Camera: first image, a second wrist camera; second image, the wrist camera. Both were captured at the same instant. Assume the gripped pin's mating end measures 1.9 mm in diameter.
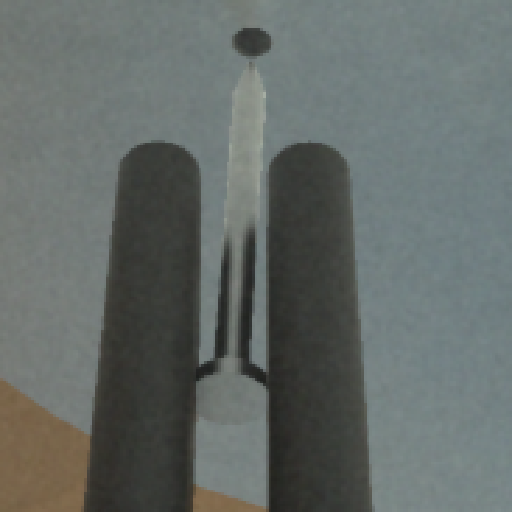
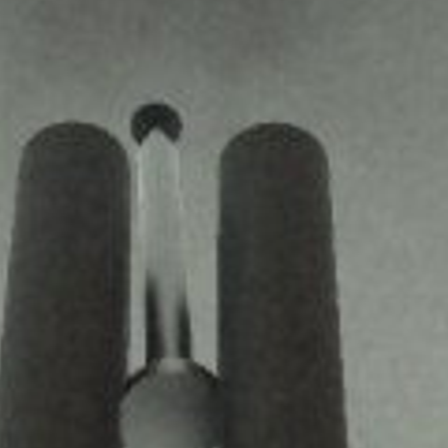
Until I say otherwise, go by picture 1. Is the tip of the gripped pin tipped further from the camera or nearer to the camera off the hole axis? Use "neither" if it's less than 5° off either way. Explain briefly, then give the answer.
Tip at x=251, y=61
20 mm back along its center line: x=235, y=308
If it were straight, that would be at x=247, y=313
The difference has a component of 5.1 px nearer to the camera
At about 11.95 px/mm, that's 5.1 / 11.95 = 0.4 mm
Its tail end leans asin(0.4 / 20) = 1° that way, so its tip points further from the camera
So: neither
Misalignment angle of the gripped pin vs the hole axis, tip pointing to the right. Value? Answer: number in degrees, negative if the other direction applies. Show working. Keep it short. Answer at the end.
Tip at x=251, y=61
20 mm back along its center line: x=235, y=308
If it were straight, that would be at x=247, y=313
The difference has a component of 12.7 px to the left
At about 18.11 px/mm, that's 12.7 / 18.11 = 0.7 mm
Its tail end leans asin(0.7 / 20) = 2° that way, so its tip points to the right
So: 2
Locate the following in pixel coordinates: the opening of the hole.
x=252, y=42
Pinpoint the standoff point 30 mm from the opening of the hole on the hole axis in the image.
x=246, y=442
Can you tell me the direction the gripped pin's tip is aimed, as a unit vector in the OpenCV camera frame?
[0.04, -0.56, 0.82]
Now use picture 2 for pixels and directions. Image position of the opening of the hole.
x=156, y=126
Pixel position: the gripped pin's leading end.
x=155, y=130
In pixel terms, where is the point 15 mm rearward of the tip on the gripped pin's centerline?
x=165, y=281
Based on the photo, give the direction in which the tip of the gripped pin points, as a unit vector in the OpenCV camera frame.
[-0.05, -0.26, 0.96]
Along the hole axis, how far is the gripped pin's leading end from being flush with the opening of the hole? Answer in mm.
1.3 mm
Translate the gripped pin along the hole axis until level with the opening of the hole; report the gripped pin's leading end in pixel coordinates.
x=156, y=118
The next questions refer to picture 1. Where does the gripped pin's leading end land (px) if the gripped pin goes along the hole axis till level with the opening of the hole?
x=252, y=47
